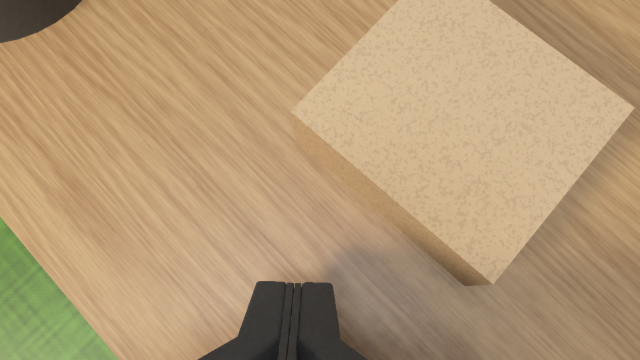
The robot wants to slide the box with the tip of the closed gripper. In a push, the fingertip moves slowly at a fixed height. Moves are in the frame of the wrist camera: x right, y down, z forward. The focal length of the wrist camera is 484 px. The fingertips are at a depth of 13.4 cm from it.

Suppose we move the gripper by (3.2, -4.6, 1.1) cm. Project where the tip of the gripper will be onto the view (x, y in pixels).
(402, 138)

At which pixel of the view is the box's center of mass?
(450, 125)

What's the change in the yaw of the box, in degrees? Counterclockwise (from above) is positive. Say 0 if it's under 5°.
-7

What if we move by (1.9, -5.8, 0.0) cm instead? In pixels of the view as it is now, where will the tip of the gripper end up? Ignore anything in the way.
(362, 91)

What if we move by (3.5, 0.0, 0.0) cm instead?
(421, 302)
